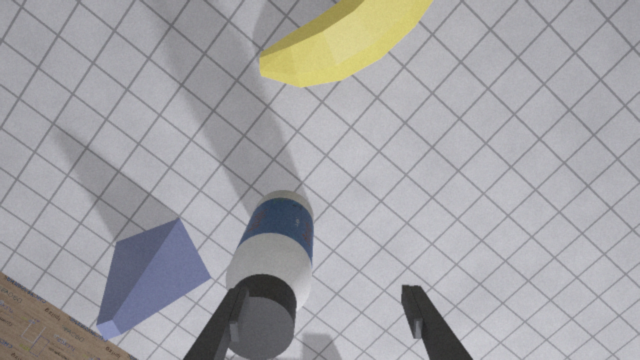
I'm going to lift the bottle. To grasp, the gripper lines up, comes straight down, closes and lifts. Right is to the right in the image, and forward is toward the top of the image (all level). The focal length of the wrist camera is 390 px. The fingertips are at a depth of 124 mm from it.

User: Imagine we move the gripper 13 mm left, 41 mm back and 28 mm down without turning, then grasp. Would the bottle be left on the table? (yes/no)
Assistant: yes

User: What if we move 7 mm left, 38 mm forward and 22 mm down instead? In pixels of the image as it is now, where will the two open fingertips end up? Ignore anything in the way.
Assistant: (235, 162) and (374, 160)

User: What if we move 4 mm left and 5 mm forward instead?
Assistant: (236, 281) and (389, 279)

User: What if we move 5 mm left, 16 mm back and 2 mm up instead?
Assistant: (233, 341) and (382, 339)

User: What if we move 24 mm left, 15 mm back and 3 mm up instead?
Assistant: (174, 342) and (323, 340)

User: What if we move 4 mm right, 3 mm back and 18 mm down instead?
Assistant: (268, 275) and (401, 273)

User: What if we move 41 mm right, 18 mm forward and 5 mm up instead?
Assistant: (385, 252) and (550, 249)
